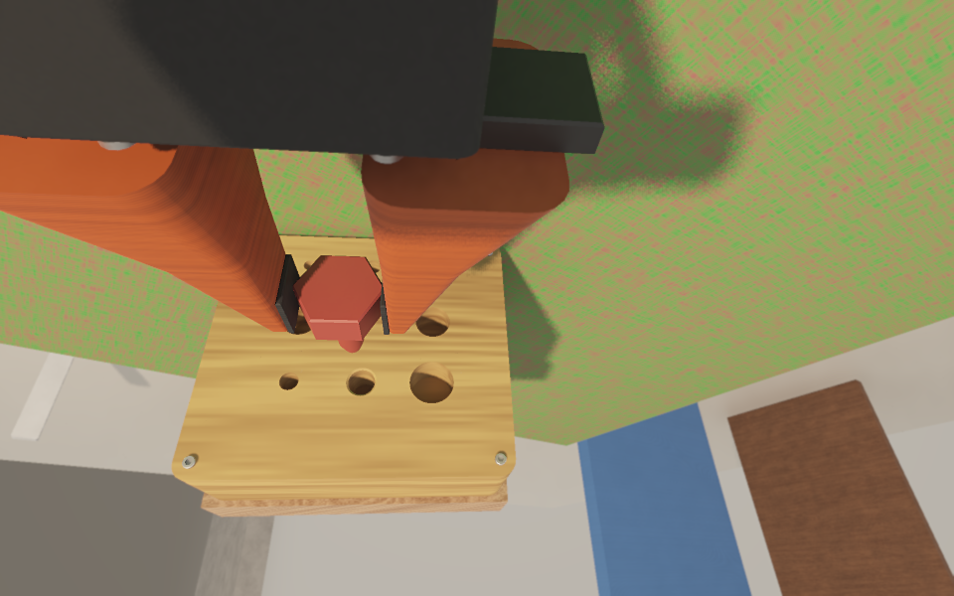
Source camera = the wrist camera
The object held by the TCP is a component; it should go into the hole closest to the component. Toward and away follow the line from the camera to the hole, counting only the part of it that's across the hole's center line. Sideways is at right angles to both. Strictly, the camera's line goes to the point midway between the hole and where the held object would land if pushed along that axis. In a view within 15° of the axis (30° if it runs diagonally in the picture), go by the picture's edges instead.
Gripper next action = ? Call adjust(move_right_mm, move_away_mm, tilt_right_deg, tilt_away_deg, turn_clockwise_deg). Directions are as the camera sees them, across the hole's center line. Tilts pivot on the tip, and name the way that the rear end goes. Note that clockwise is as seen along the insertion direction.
adjust(-0.3, -0.6, 0, 0, 0)
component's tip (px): (352, 345)
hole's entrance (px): (361, 381)
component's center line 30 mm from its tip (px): (340, 294)
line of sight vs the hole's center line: 23 degrees
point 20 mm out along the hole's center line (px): (355, 358)
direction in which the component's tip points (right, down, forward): [-0.11, 0.53, 0.84]
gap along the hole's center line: 28.2 mm
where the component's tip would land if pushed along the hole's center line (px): (361, 380)
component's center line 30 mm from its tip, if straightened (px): (339, 295)
